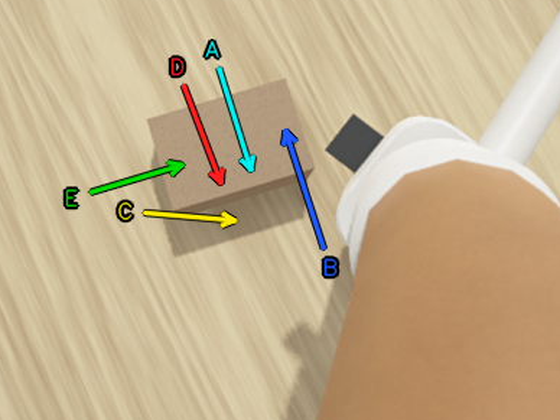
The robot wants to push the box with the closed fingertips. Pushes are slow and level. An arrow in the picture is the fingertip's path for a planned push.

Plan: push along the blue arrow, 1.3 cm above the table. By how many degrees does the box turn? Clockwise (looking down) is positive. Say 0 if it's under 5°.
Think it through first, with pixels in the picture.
The push goes from [323, 247] to [285, 131].
In the picture, it goes mostly up.
The center of mass is at [230, 150].
The push's line passes right of the center of mass.
Pushing up, right of the center of mass, turns it counterclockwise.
Answer: -37
